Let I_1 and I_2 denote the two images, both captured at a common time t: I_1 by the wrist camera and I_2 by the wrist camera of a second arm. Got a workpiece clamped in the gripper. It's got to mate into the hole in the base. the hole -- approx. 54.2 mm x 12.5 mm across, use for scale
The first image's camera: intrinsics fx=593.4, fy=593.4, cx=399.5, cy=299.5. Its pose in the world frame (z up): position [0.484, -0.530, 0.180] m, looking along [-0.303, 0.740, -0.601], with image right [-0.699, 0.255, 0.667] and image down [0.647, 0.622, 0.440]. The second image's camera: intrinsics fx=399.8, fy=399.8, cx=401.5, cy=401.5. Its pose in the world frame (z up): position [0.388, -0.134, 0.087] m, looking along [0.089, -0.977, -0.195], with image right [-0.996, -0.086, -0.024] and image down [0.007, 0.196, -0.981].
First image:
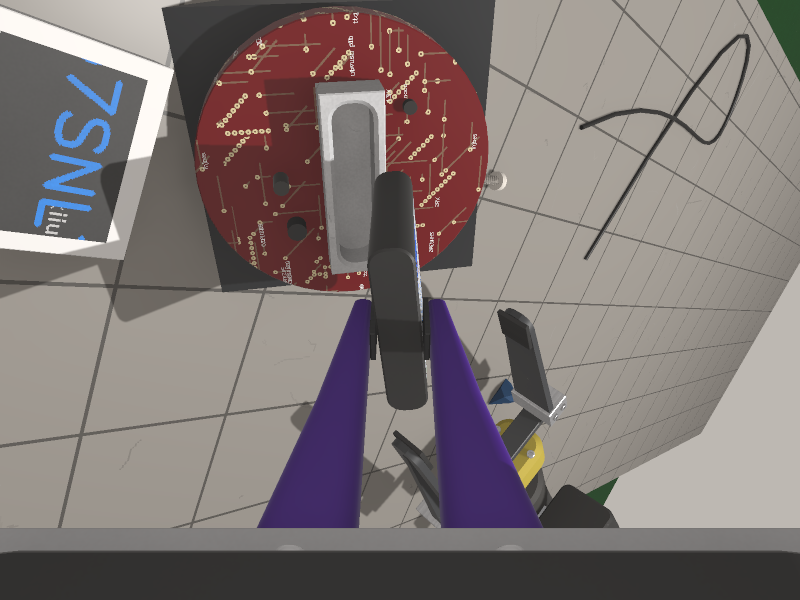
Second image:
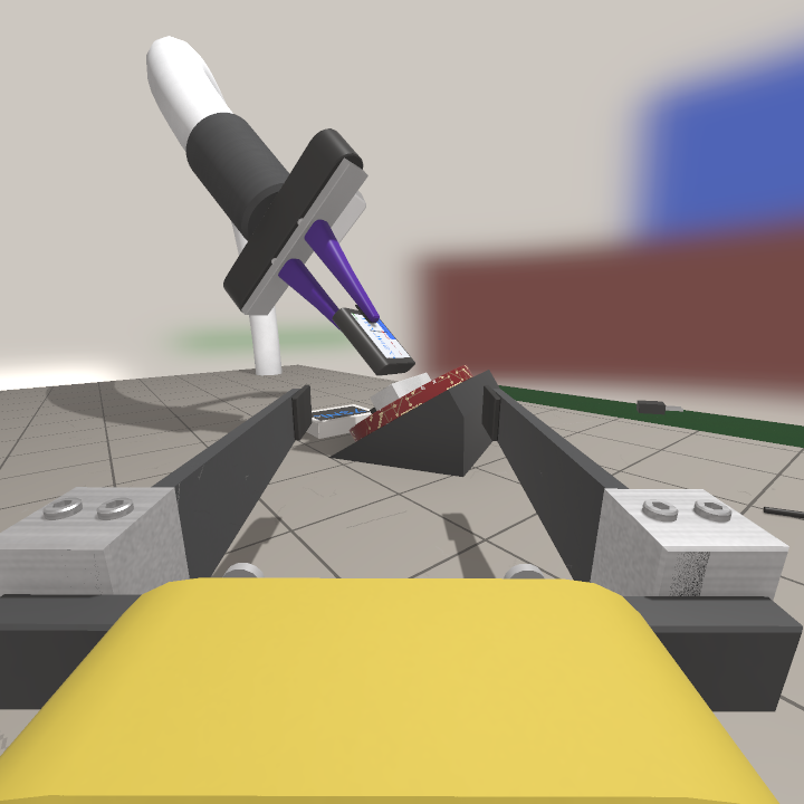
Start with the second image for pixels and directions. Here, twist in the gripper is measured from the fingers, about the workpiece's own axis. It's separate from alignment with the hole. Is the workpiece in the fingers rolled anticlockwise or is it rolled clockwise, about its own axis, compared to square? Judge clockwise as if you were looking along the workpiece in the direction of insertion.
Anticlockwise
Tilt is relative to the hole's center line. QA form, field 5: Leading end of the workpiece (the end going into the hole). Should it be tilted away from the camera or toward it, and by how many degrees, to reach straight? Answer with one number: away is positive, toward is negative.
6°
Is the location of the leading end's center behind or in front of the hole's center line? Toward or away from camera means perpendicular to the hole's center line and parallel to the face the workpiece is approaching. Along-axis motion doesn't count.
In front
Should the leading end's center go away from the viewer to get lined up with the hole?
Yes
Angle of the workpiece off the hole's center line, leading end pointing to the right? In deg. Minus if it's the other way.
9
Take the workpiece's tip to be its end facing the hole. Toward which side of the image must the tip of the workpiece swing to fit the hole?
Left
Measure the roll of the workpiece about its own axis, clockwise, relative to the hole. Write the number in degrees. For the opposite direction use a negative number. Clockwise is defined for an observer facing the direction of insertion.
-5
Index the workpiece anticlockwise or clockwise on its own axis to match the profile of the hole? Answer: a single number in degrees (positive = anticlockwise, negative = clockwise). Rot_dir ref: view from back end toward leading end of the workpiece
-5
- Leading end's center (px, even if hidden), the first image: (399, 247)
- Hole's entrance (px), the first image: (356, 191)
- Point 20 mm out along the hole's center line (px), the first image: (365, 221)
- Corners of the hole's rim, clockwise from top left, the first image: (330, 106), (373, 103), (377, 262), (341, 265)
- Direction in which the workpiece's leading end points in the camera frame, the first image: [0.00, -0.57, 0.82]
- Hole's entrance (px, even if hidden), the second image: (400, 383)
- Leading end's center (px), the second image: (397, 369)
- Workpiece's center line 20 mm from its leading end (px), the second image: (379, 346)
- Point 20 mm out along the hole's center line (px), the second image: (386, 359)
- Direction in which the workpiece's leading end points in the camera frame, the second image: [0.61, 0.78, -0.16]
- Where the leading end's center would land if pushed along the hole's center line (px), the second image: (403, 378)
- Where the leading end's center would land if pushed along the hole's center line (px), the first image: (395, 236)
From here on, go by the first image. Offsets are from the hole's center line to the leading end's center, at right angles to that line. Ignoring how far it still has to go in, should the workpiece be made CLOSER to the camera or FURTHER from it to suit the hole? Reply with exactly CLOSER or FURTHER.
CLOSER
